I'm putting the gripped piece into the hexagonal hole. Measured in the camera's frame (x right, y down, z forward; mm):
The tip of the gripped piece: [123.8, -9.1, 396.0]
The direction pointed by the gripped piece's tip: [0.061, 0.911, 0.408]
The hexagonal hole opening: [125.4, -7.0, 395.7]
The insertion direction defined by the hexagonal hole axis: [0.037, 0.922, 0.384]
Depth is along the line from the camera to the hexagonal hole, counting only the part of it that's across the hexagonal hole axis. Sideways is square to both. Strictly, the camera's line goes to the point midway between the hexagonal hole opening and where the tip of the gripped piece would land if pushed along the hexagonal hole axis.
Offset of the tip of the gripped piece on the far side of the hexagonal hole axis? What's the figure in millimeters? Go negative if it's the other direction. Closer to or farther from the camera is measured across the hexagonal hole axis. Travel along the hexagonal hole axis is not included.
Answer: 1
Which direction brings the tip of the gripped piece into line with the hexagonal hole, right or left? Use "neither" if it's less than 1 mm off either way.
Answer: right
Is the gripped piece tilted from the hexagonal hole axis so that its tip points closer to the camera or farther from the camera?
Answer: farther
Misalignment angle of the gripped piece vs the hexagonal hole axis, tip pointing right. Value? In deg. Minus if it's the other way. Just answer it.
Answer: 1
